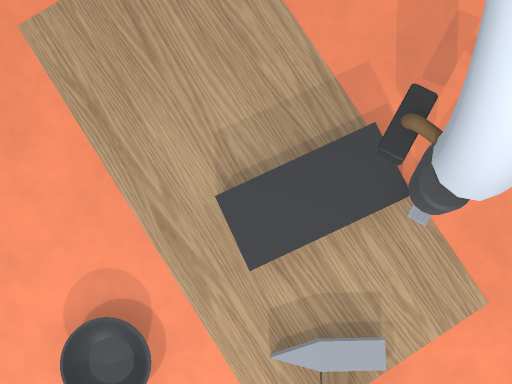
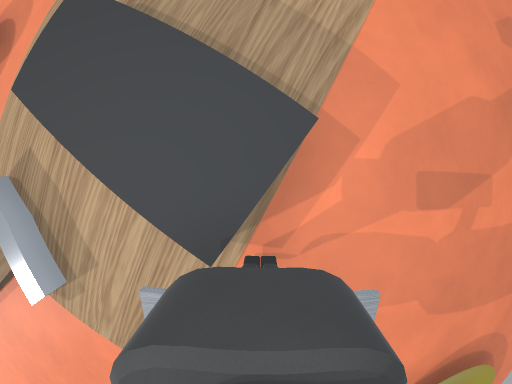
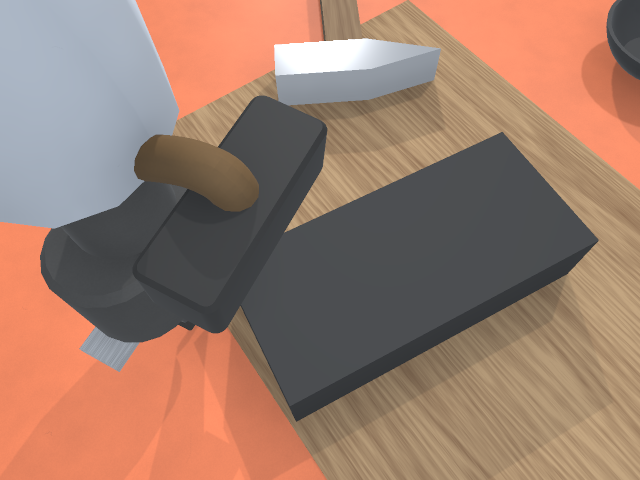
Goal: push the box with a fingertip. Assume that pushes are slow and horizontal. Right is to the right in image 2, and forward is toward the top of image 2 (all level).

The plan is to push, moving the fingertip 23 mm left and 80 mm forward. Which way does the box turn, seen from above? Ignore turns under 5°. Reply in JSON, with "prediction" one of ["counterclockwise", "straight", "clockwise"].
{"prediction": "counterclockwise"}

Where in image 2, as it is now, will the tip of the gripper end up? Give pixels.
[223, 138]

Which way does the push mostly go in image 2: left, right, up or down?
up

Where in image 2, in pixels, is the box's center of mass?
[133, 98]

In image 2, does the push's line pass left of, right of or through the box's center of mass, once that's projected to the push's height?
Right of it
